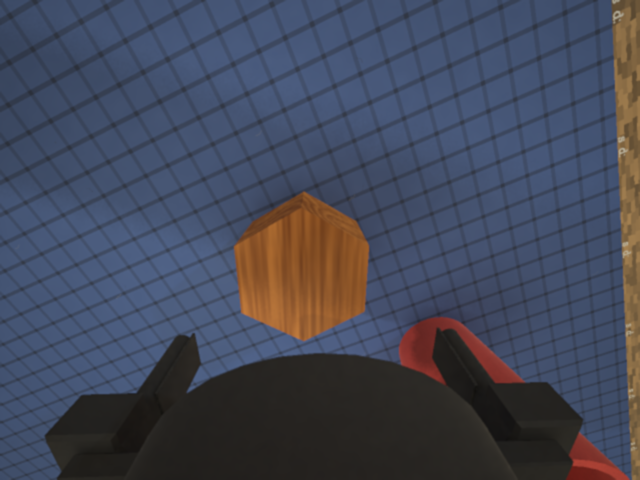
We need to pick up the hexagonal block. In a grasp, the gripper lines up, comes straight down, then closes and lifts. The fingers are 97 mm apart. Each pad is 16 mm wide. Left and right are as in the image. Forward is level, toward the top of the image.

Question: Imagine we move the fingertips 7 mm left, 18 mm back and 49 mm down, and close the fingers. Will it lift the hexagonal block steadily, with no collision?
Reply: No

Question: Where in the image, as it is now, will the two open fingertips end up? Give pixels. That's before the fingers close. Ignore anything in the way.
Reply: [223, 314] and [384, 310]

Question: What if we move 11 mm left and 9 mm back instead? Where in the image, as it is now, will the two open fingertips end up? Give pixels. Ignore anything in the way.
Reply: [174, 366] and [405, 360]

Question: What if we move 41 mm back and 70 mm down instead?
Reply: [246, 324] and [384, 320]
